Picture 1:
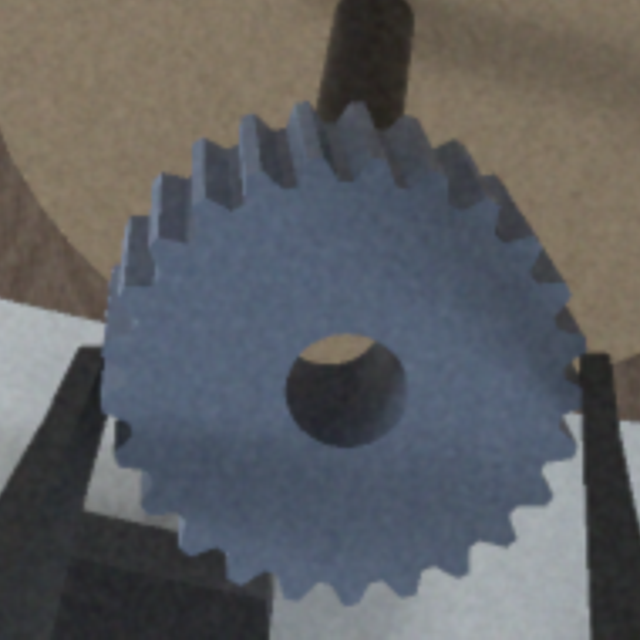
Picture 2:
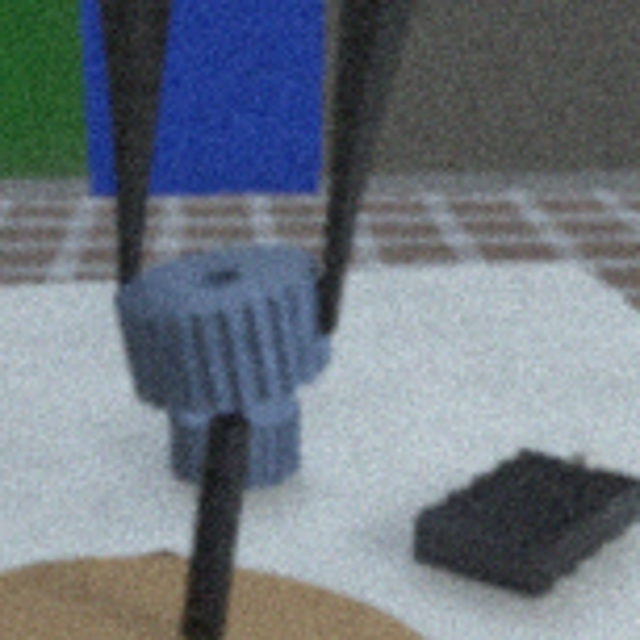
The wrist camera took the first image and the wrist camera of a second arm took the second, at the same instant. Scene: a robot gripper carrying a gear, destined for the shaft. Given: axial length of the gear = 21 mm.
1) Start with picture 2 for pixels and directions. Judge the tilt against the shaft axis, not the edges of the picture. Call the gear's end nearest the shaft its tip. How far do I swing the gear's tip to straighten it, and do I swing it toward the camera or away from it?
14.0°, toward the camera
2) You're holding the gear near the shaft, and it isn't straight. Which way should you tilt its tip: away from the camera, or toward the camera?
toward
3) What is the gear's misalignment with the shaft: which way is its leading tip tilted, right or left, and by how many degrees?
Right, 17.0 degrees
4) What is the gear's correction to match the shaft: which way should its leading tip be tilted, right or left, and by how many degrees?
Left, 17.0 degrees
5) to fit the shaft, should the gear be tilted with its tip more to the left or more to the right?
left
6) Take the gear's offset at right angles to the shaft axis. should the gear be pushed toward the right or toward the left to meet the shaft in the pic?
toward the right
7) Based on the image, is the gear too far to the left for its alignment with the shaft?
Yes
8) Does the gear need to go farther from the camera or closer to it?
Farther from the camera, by 1.7 mm.
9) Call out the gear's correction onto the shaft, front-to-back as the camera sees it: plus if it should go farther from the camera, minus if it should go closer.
+1.7 mm
